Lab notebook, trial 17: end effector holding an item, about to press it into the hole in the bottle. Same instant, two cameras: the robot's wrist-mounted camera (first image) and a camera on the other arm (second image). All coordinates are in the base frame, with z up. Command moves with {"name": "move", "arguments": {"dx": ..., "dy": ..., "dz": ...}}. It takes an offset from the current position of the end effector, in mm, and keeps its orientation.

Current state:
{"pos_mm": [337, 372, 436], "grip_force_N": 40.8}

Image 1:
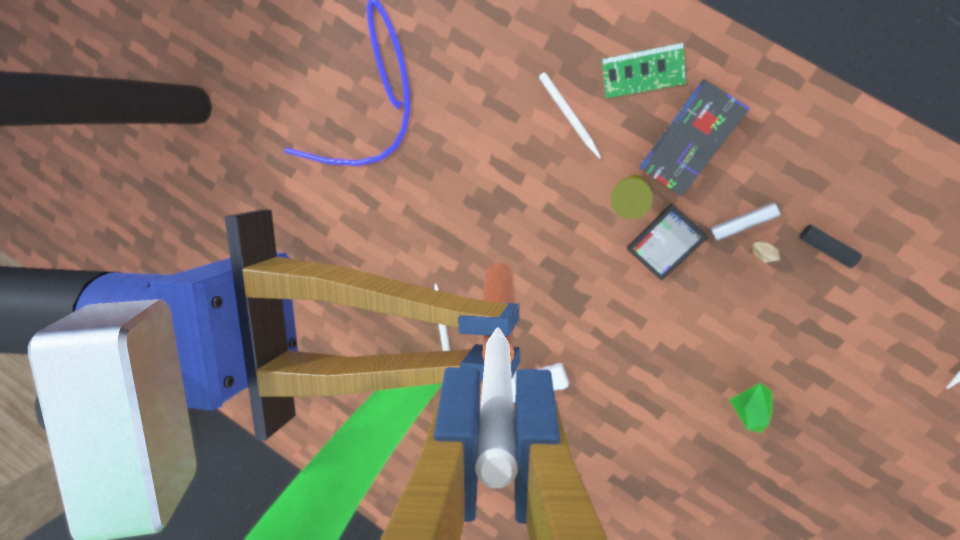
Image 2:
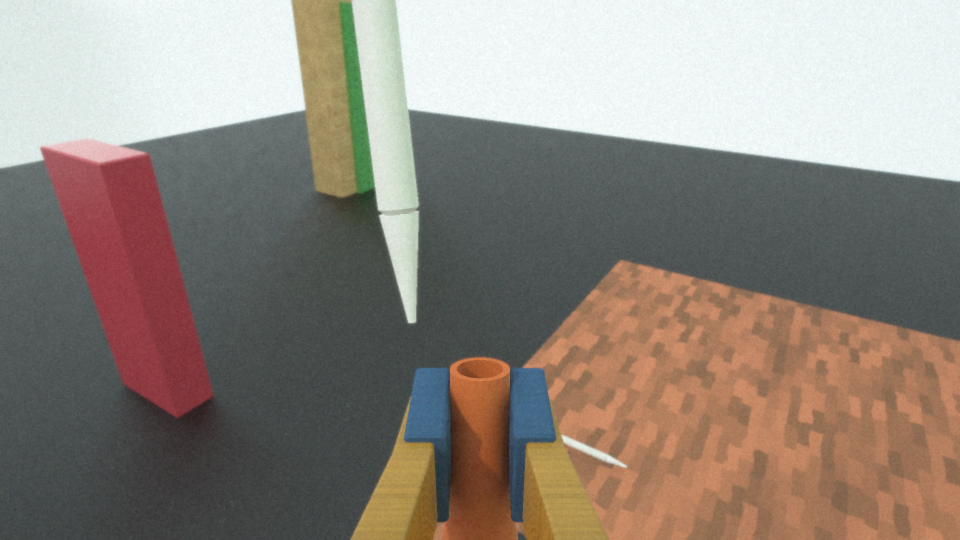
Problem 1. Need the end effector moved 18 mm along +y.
{"name": "move", "arguments": {"dx": 0, "dy": 18, "dz": 0}}
